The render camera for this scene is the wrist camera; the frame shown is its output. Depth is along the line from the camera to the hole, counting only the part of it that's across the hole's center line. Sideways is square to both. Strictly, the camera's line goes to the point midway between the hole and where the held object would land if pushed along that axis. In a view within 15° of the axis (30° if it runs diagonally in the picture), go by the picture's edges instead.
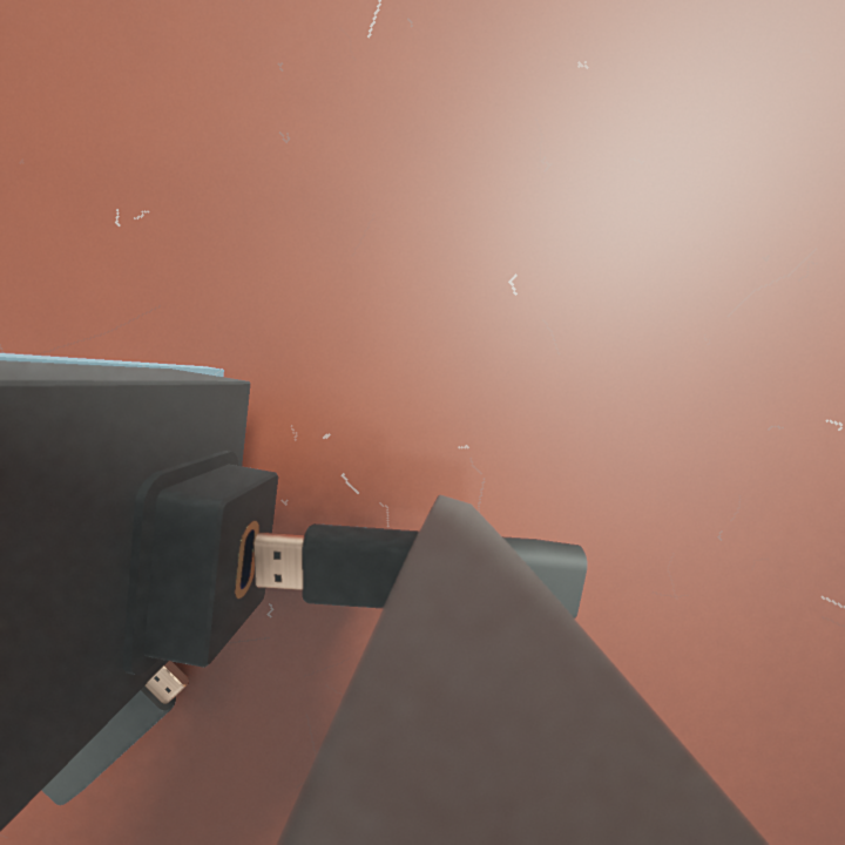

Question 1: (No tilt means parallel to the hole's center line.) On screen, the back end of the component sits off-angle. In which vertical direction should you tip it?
Down
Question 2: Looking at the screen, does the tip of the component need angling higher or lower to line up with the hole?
Higher
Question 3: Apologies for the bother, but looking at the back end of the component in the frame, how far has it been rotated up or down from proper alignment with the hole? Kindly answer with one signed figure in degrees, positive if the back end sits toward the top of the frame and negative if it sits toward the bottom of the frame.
+6°
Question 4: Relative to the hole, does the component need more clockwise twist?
Yes.
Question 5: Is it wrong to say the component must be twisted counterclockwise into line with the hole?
Yes
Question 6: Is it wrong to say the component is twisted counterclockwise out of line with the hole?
No
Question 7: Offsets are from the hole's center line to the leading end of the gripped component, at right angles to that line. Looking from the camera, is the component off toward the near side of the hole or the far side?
Near side
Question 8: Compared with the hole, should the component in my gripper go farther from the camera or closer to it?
It should go farther from the camera.
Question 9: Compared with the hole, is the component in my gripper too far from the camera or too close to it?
It's too close to the camera.
